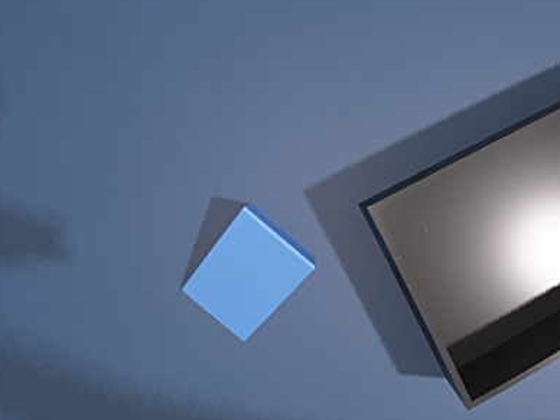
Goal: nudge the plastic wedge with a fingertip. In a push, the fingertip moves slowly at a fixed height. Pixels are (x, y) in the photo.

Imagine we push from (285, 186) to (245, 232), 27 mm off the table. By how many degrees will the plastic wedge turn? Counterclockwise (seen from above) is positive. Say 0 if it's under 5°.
21
